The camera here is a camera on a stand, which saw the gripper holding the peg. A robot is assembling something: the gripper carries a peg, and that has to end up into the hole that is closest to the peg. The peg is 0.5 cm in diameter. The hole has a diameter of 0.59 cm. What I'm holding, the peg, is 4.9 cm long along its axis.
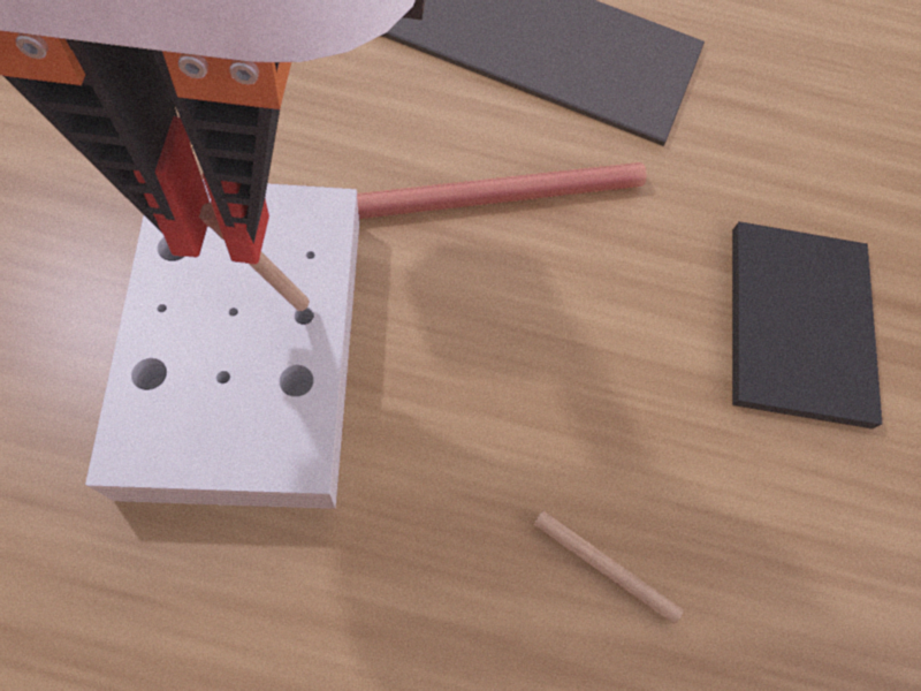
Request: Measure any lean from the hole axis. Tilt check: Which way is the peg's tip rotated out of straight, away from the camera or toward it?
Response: The tip is rotated 8° toward the camera.

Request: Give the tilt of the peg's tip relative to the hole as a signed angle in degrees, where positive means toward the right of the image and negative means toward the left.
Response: +19°

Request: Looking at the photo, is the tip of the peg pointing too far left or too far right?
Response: It's pointing too far right.

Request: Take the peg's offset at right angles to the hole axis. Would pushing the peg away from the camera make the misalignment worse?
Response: Yes

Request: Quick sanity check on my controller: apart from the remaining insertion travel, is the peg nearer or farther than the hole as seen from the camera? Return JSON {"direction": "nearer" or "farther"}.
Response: {"direction": "farther"}

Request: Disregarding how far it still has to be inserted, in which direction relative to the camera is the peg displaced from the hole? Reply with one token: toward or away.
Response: away
